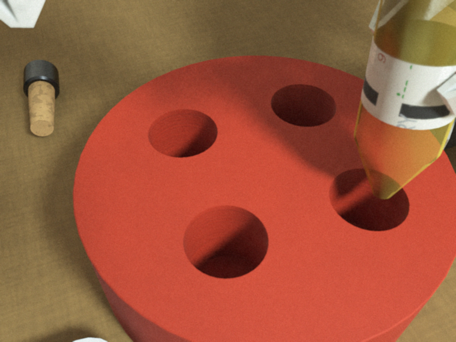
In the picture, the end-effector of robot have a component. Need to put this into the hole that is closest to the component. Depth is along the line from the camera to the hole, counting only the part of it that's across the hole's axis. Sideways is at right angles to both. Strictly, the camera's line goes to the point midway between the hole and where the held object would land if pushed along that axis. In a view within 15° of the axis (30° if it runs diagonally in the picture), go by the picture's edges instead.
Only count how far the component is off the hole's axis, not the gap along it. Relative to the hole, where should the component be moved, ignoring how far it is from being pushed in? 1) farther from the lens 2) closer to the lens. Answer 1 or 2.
2

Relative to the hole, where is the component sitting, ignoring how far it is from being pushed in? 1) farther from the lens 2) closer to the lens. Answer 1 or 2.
1

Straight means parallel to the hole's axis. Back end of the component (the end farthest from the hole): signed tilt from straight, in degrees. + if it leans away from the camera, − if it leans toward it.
4°

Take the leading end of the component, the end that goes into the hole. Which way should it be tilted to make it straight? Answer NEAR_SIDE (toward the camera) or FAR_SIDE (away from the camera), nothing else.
FAR_SIDE

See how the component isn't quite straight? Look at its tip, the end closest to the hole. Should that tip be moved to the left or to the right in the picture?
Left

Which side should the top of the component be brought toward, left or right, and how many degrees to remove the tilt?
Right, 5°

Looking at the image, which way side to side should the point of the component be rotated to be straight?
Left

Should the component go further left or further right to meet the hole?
left
